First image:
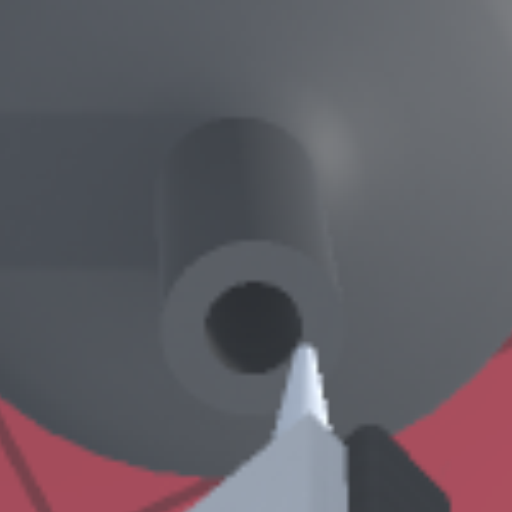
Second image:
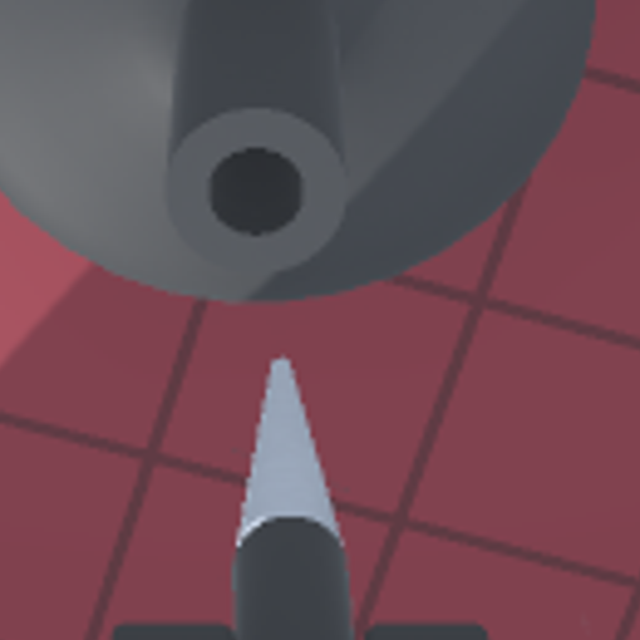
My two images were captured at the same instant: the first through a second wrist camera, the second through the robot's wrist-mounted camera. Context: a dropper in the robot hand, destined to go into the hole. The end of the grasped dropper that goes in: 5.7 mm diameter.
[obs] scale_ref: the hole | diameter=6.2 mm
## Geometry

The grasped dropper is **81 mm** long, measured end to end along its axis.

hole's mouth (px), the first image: [253, 328]
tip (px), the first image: [304, 354]
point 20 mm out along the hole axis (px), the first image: [269, 463]
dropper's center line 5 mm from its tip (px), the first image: [303, 393]
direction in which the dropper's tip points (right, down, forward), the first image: [0.00, -0.23, 0.97]
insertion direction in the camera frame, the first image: [-0.07, -0.19, 0.98]
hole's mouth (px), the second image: [256, 191]
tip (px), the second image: [280, 366]
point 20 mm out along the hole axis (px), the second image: [254, 343]
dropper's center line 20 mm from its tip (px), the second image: [288, 523]
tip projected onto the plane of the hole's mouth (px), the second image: [279, 255]
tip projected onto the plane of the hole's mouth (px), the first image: [290, 264]

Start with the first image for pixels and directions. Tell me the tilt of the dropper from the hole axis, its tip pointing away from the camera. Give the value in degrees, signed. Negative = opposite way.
-2.2

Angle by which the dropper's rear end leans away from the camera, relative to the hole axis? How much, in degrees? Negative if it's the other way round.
+2.2

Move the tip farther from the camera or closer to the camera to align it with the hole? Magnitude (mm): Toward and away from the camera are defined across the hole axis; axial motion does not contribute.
3.8 mm farther

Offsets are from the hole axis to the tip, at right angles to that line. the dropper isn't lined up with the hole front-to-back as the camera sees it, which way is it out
forward, toward the camera

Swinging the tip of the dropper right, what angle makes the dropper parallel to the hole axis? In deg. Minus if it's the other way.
-4.5
